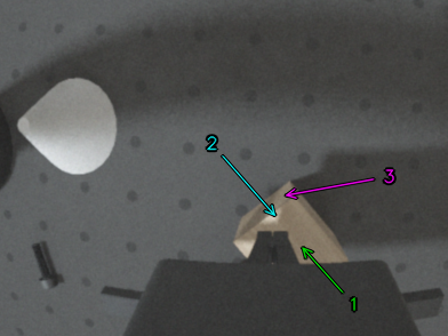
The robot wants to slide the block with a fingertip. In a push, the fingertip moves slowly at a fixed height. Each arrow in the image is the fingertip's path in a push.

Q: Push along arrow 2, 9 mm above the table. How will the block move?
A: It slides along with almost no turn.
